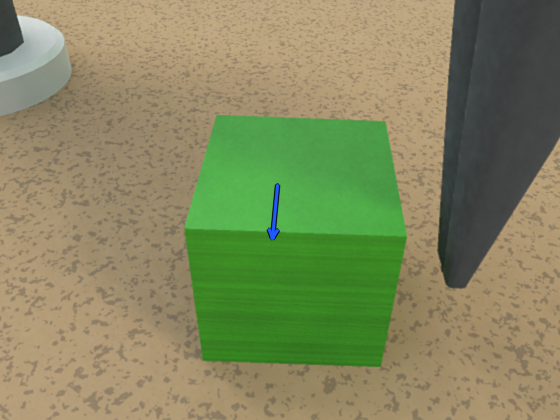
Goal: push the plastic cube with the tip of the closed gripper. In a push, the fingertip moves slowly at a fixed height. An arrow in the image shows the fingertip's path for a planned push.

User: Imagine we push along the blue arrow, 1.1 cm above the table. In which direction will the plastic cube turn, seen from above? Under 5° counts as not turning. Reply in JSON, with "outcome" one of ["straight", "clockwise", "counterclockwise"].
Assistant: {"outcome": "counterclockwise"}
